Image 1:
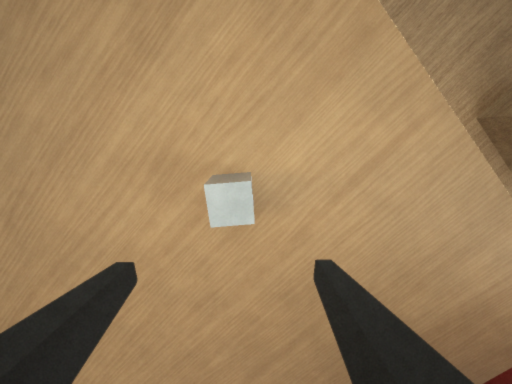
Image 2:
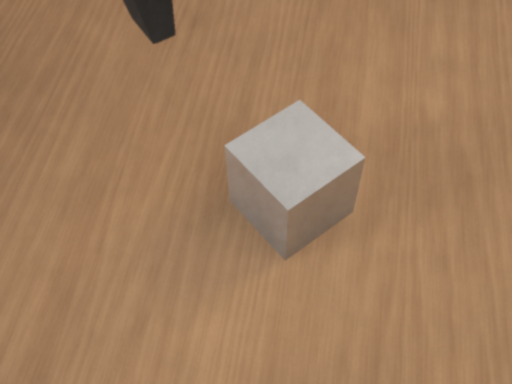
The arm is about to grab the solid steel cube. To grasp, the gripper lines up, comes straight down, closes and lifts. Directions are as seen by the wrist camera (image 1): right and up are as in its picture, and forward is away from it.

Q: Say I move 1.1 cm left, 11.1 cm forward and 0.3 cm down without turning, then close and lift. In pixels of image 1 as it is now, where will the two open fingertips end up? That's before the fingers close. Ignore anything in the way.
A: [195, 228] and [270, 227]

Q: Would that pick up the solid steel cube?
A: No.
